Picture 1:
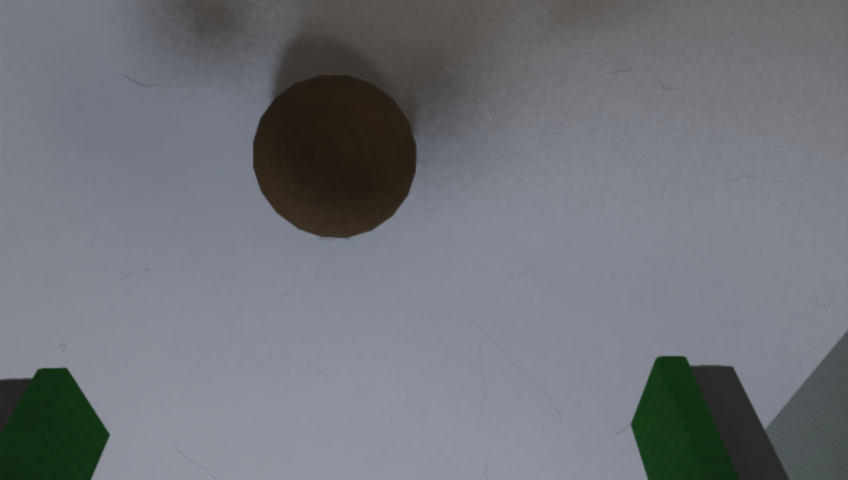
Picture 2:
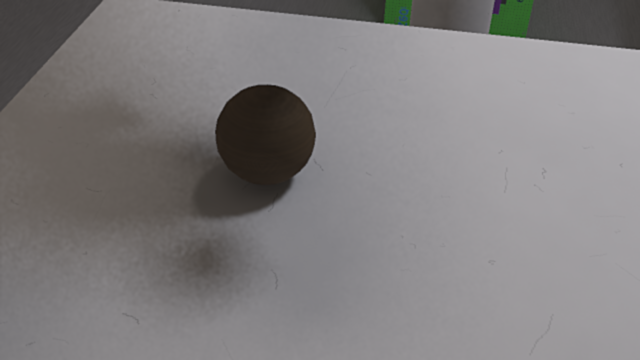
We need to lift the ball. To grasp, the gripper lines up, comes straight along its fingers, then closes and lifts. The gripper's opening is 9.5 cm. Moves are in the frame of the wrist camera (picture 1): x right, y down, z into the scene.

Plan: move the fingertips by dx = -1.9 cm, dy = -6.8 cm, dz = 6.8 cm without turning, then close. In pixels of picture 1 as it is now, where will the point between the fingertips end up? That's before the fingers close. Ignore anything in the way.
(323, 97)

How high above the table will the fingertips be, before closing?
4.5 cm

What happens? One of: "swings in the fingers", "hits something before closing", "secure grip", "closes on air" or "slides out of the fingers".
slides out of the fingers

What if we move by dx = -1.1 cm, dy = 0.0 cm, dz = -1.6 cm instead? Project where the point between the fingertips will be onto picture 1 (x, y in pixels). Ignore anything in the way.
(281, 426)

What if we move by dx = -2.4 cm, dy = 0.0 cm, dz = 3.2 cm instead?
(275, 359)

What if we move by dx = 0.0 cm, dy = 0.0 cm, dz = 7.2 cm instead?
(390, 332)

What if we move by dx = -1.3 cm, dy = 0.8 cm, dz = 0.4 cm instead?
(295, 438)

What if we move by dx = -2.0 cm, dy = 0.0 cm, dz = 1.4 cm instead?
(274, 380)

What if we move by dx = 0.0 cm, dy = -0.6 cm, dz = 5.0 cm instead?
(385, 322)
